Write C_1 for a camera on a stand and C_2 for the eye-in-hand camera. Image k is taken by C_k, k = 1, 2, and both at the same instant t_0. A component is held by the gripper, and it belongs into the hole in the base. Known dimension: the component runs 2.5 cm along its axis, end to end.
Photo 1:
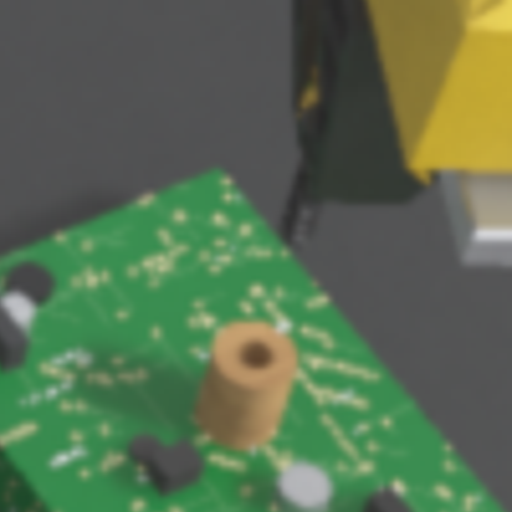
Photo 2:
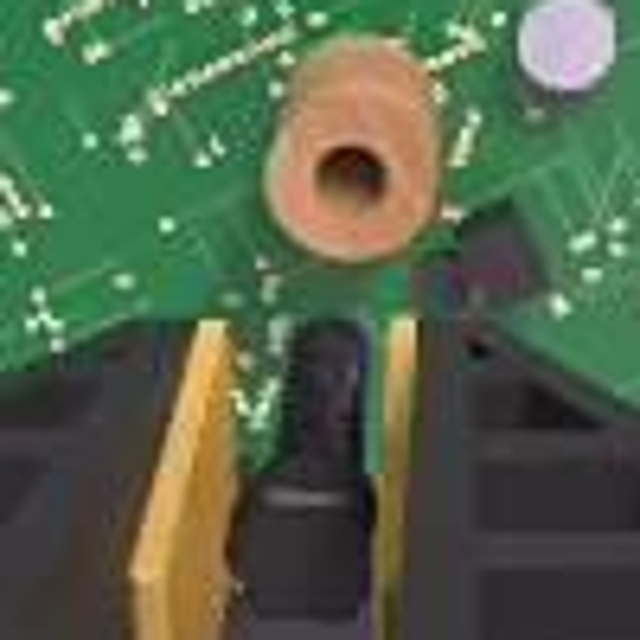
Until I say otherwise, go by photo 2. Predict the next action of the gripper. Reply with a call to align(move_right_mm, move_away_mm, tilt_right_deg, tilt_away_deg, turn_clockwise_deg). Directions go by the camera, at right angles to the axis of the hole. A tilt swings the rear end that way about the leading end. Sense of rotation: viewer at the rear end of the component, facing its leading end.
align(0.0, 0.1, 0, 0, 0)
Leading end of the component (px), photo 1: [294, 234]
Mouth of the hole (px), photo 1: [255, 354]
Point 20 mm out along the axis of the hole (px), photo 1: [282, 270]
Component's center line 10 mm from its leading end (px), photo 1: [309, 189]
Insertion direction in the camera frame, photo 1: [-0.07, 0.61, 0.79]
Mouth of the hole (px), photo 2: [350, 180]
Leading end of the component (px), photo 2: [331, 348]
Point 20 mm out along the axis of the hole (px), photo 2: [337, 294]
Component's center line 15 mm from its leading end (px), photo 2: [317, 468]
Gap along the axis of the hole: 28.2 mm
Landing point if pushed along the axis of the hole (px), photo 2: [351, 178]
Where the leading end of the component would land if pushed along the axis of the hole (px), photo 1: [256, 355]
